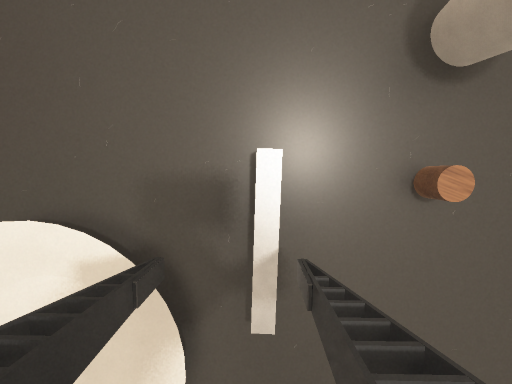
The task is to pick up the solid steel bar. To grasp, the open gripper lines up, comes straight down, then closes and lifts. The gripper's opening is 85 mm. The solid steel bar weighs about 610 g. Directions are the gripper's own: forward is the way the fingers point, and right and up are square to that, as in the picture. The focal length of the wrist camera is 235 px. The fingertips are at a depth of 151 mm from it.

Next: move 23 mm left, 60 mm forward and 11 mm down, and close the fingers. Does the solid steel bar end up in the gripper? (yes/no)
no
